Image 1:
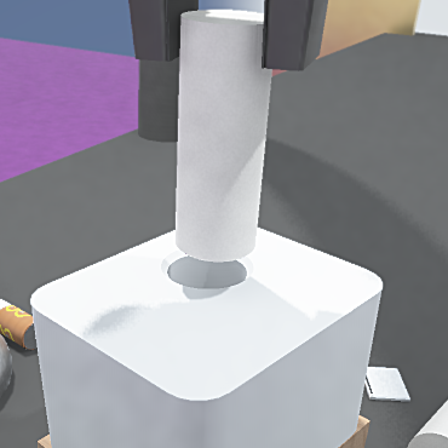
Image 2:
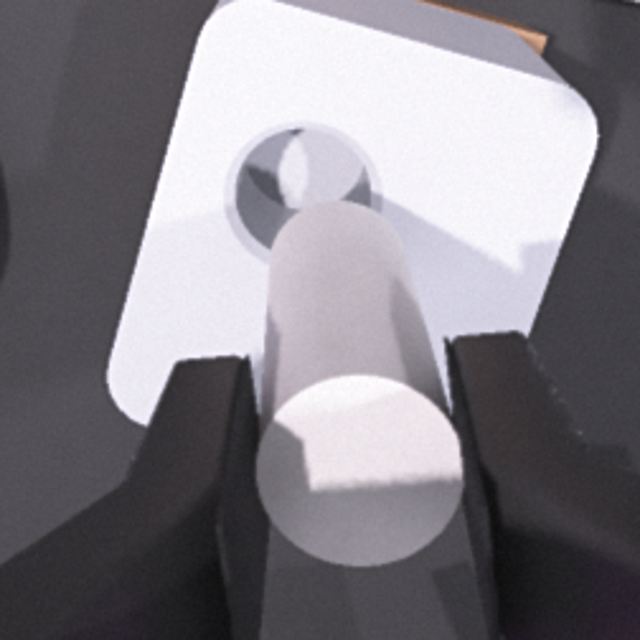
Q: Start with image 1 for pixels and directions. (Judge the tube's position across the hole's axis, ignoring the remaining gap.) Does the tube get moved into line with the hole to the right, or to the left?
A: left
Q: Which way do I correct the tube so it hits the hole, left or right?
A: left
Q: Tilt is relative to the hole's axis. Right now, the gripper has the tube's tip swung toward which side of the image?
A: Left
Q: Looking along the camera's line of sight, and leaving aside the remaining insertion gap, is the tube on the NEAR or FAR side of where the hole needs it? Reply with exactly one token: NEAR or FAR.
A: NEAR
